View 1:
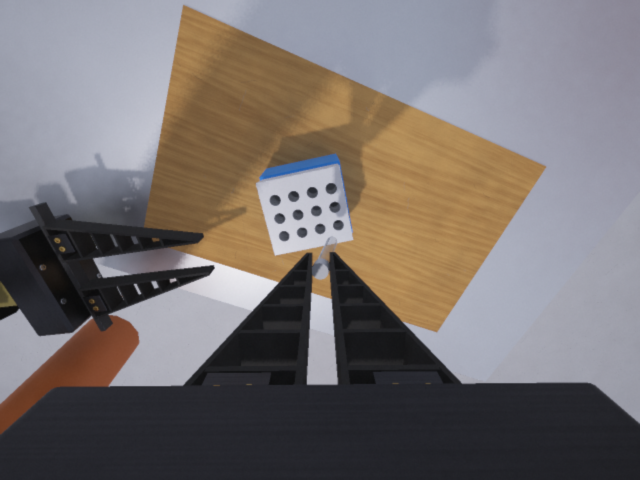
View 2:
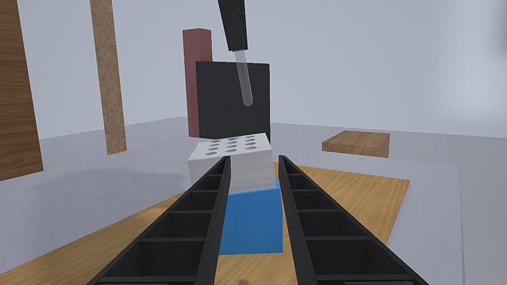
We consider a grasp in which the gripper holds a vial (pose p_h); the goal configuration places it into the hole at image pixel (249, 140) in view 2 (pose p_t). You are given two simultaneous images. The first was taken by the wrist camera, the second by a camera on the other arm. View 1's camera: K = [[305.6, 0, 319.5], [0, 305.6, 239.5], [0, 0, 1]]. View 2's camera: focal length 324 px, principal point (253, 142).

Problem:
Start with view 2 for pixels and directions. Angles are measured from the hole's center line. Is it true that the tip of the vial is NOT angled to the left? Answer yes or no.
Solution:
yes
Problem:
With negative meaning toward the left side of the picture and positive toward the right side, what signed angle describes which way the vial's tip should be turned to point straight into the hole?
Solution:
-2°
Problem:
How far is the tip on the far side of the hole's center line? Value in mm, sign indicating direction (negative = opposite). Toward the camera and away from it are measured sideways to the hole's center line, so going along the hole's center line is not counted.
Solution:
8.9
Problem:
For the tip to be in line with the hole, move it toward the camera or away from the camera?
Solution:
Toward
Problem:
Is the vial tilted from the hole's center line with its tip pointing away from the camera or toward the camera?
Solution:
Away
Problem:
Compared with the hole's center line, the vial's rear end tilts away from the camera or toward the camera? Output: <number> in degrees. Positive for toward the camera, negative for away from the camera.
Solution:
9
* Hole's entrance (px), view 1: (320, 228)
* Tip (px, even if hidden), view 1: (332, 240)
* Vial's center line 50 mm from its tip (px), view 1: (322, 263)
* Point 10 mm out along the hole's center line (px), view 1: (320, 232)
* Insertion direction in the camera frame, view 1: [0.00, -0.29, 0.96]
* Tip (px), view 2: (248, 105)
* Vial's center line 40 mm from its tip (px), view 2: (241, 60)
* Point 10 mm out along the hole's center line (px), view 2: (248, 129)
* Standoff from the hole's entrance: 29.3 mm
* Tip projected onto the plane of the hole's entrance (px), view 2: (253, 137)
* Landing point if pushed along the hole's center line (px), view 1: (331, 230)
